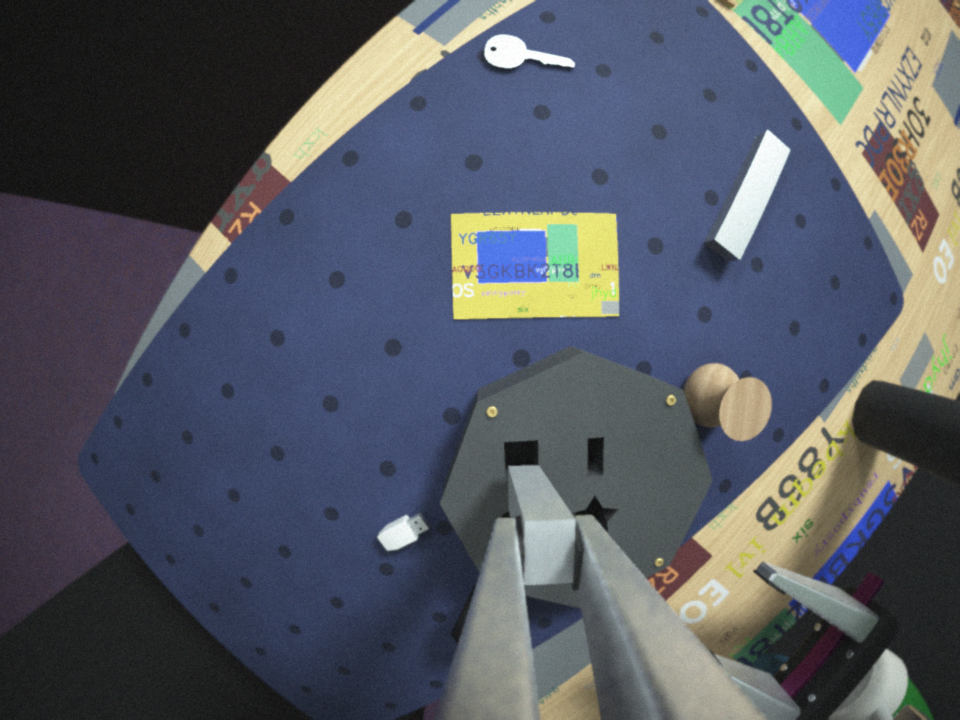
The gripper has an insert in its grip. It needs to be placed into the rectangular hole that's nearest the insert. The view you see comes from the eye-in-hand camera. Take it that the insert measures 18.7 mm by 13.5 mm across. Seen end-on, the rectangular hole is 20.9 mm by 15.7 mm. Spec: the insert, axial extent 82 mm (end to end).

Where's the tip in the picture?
[523, 486]

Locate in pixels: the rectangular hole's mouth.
[521, 462]

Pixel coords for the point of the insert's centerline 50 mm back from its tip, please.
[536, 518]

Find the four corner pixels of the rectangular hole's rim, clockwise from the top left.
[503, 442], [538, 440], [539, 482], [505, 484]

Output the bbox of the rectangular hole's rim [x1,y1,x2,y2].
[503, 440, 539, 484]

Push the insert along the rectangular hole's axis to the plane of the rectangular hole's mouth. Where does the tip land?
[521, 476]

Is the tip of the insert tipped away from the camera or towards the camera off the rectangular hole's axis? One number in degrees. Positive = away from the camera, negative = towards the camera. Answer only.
10

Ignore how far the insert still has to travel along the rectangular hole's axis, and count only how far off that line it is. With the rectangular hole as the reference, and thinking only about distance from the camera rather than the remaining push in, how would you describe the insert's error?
Further from the camera than the target

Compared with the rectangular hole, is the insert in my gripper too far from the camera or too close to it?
It's too far from the camera.

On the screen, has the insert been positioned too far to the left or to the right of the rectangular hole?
It has been positioned too far to the left.

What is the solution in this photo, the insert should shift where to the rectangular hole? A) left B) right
B

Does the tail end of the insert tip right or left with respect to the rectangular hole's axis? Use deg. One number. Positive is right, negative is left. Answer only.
2

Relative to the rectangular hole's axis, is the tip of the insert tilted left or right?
Left

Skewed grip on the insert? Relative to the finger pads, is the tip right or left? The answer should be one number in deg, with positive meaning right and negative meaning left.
0
